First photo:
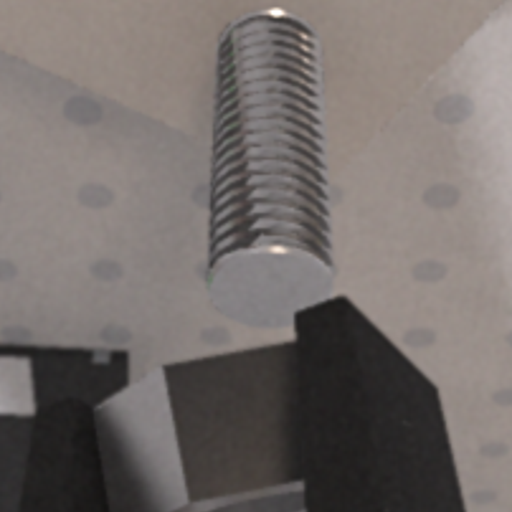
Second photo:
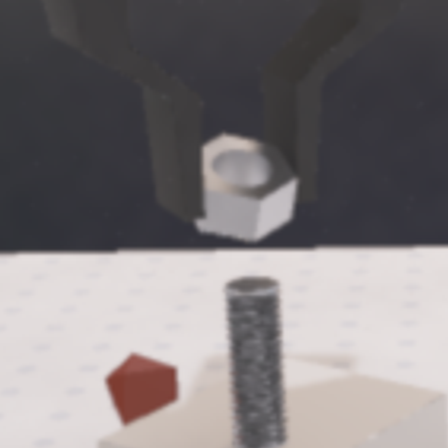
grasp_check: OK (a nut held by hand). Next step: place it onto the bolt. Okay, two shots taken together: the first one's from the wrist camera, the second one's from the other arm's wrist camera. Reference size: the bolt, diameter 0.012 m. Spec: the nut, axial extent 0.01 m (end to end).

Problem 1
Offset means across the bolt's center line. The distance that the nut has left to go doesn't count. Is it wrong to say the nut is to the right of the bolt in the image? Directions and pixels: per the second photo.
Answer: Yes
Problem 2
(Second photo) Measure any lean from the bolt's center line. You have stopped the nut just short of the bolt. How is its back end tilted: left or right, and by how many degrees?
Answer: Right, 10°
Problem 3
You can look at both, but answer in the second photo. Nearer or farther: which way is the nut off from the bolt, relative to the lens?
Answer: Farther
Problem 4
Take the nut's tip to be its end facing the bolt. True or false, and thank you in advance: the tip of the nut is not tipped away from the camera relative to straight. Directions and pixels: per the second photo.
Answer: False
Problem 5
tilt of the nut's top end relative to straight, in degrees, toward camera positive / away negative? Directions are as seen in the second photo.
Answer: +23°
